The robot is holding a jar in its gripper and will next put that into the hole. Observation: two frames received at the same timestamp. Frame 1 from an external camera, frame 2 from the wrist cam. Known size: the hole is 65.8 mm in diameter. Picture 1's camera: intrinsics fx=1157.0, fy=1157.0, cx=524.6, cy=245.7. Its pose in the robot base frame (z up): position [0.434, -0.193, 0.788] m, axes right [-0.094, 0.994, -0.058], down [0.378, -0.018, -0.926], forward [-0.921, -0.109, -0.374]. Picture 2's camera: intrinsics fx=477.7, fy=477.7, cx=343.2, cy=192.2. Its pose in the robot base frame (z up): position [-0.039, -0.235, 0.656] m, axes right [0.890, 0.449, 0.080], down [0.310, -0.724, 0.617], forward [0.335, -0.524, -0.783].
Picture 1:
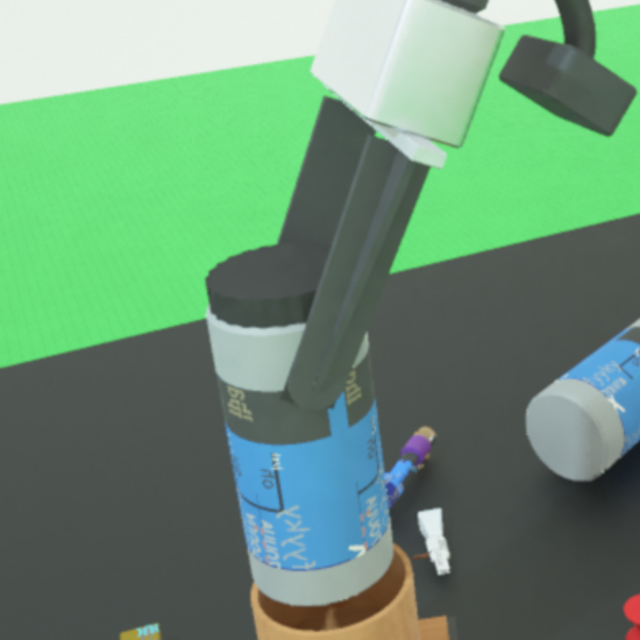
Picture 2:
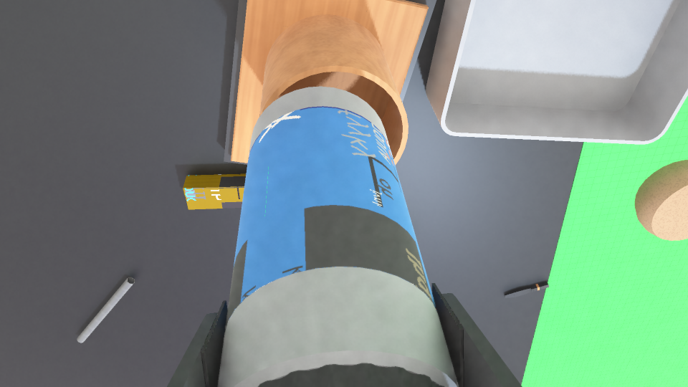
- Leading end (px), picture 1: (323, 562)
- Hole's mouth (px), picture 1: (332, 580)
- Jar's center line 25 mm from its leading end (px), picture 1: (316, 515)
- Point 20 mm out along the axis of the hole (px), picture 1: (326, 543)
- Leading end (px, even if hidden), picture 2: (319, 146)
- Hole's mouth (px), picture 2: (333, 137)
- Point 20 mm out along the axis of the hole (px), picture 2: (336, 160)
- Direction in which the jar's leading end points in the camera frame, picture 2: [-0.08, -0.62, 0.78]
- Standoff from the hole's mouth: 5 mm
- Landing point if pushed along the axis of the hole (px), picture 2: (318, 140)
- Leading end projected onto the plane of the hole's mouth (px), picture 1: (325, 572)

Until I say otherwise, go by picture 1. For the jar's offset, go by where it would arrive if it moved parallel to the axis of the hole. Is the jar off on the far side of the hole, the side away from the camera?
Yes

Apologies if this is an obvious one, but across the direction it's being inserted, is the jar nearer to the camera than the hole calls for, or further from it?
further

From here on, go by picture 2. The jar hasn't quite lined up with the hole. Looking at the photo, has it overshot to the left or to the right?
It has overshot to the left.
